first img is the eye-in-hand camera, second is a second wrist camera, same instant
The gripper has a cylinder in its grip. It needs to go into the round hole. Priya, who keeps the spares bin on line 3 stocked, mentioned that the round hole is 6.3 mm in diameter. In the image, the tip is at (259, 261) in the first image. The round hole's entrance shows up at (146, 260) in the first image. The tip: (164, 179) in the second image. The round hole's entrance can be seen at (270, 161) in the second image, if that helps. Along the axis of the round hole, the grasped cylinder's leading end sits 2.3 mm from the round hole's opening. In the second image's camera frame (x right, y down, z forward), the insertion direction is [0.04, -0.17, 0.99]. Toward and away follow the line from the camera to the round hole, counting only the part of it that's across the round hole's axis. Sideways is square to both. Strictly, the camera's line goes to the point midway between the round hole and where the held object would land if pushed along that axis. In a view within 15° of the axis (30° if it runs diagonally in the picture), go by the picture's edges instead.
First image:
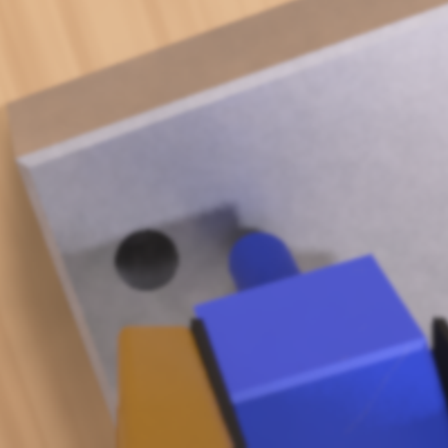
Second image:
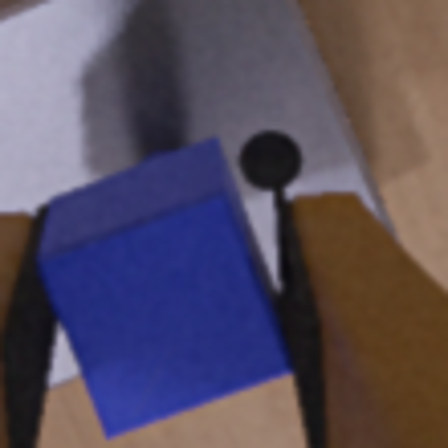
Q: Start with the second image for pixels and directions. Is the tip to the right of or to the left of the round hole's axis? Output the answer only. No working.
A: Left

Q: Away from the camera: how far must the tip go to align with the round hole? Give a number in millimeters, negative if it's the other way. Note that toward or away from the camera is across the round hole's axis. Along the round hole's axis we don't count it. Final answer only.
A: -0.5

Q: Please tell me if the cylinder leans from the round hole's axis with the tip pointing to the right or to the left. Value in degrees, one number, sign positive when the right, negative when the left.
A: -0.8

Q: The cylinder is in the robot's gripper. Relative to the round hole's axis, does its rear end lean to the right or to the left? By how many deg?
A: 0.8 deg right

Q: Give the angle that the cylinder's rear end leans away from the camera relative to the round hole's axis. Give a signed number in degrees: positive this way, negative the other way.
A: -1.2
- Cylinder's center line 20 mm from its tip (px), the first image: (300, 348)
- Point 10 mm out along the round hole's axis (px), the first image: (160, 298)
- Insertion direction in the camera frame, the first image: [-0.01, -0.15, 0.99]
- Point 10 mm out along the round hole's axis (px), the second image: (276, 189)
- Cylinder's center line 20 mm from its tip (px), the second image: (164, 239)
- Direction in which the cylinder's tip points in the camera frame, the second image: [0.02, -0.15, 0.99]
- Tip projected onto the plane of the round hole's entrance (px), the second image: (165, 173)
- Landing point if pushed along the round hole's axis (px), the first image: (254, 253)

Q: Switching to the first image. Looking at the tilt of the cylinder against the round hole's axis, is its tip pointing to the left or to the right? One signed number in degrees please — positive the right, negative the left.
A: 1.2

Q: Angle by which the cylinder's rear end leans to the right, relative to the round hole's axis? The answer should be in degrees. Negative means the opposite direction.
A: -1.2
